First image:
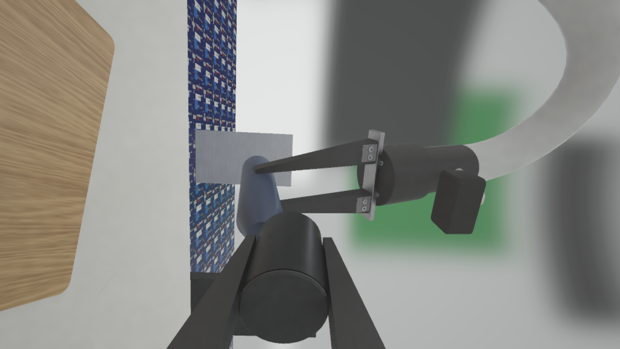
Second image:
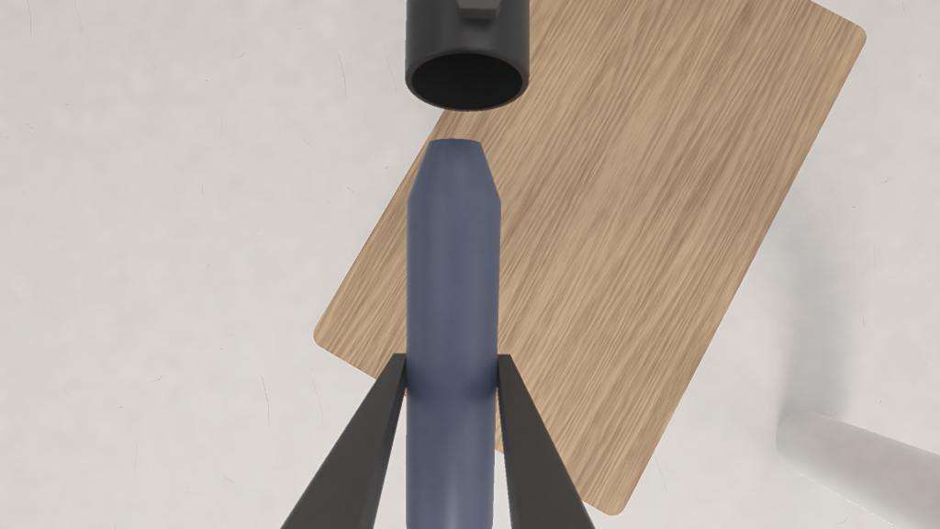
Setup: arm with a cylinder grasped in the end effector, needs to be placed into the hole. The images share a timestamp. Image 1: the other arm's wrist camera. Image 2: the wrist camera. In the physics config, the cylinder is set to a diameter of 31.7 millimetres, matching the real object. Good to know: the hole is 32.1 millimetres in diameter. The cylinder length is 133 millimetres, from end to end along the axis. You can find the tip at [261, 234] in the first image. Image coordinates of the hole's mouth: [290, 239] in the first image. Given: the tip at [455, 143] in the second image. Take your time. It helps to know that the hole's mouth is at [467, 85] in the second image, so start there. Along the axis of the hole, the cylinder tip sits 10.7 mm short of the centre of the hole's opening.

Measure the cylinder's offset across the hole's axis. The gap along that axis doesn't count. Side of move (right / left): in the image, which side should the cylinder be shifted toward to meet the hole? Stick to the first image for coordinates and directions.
Right

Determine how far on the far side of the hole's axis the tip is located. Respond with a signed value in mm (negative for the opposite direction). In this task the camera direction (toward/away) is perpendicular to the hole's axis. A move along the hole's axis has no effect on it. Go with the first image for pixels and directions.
+6.6

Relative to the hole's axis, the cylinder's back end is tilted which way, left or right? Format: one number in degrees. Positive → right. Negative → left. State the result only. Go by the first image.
-10

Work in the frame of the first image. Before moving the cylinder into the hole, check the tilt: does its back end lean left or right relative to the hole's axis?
Left
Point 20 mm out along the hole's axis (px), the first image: [291, 222]
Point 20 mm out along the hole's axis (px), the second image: [466, 152]
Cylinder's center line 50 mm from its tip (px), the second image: [452, 292]
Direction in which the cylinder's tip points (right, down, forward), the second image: [0.02, -0.99, -0.11]
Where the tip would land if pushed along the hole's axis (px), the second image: [455, 112]
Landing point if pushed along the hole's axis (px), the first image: [258, 244]

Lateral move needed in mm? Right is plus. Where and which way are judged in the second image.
3.5 mm

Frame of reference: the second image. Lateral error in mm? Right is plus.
-3.5 mm
